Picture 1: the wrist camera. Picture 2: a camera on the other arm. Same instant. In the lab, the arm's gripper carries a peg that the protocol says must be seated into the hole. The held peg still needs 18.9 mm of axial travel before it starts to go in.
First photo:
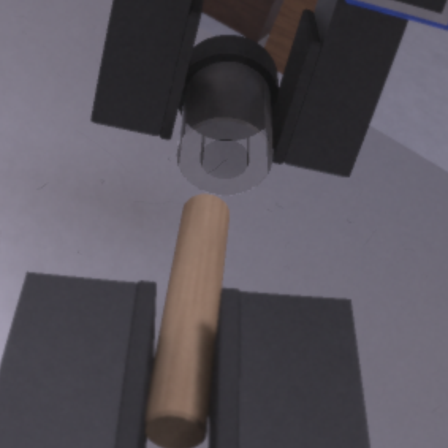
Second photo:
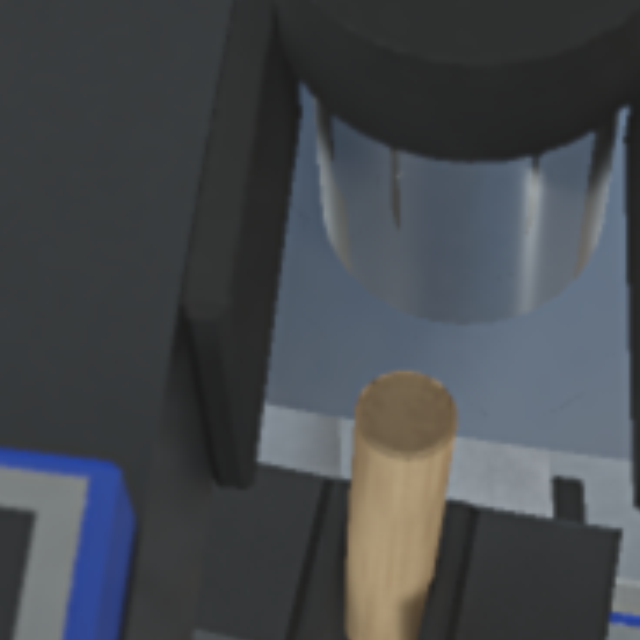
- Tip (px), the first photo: (206, 212)
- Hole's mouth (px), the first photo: (224, 159)
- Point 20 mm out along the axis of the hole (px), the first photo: (220, 244)
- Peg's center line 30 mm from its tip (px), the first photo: (182, 375)
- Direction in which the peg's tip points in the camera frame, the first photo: [0.02, -0.56, 0.83]
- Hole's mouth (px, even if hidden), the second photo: (463, 204)
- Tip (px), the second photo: (406, 412)
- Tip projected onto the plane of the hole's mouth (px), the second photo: (402, 267)
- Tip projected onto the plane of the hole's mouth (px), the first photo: (211, 134)

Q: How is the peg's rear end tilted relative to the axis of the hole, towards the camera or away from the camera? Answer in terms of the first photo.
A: Towards

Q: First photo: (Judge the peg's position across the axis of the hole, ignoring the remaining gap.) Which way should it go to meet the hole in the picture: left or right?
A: Right

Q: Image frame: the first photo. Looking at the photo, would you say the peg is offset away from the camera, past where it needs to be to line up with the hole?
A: No

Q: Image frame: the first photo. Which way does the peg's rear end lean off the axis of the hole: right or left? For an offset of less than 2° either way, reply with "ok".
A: Left

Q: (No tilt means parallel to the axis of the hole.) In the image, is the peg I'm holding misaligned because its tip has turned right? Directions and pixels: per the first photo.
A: Yes

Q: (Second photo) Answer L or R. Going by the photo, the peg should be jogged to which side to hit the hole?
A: R

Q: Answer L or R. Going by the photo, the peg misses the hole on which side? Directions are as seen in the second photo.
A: L
